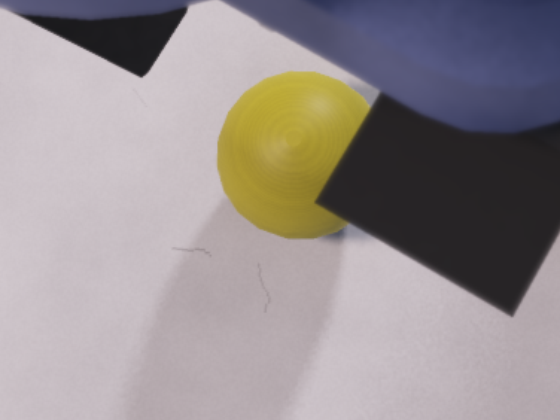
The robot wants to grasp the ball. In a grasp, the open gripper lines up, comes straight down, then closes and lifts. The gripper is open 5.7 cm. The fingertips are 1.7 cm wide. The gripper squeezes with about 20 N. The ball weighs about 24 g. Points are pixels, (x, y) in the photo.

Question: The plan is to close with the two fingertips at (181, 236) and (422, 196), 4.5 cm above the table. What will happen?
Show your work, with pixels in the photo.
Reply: Way in: clear.
Between the pads: nothing. They close 0.5 cm short of it.
Answer: The fingers miss it, and close on air.
